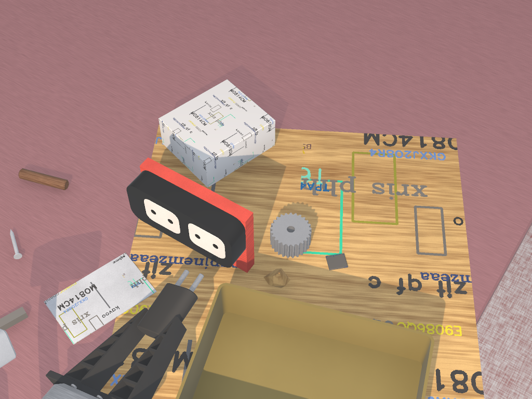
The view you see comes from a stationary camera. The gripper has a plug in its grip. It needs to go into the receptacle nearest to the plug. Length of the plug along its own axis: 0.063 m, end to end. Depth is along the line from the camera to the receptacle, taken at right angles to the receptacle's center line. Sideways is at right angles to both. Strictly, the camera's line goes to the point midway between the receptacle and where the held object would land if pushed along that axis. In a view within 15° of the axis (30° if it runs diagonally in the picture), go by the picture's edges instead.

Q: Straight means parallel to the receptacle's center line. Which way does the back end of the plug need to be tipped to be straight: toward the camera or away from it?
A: The back end needs to be tipped toward the camera.
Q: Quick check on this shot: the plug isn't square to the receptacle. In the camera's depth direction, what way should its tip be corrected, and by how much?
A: Away from the camera, 7°
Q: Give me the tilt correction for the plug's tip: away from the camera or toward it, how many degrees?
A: Away from the camera, 7°
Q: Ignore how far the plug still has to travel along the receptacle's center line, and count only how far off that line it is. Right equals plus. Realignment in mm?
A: -9.5 mm
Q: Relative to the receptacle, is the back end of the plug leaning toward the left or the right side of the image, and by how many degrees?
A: Toward the right side, 5 degrees
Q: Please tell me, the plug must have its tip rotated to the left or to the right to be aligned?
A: To the right.
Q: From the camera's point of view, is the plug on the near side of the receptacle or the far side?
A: The near side.
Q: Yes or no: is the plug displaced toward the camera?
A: Yes
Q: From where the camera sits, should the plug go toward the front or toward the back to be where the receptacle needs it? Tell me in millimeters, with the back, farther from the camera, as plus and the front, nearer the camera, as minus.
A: +5.1 mm
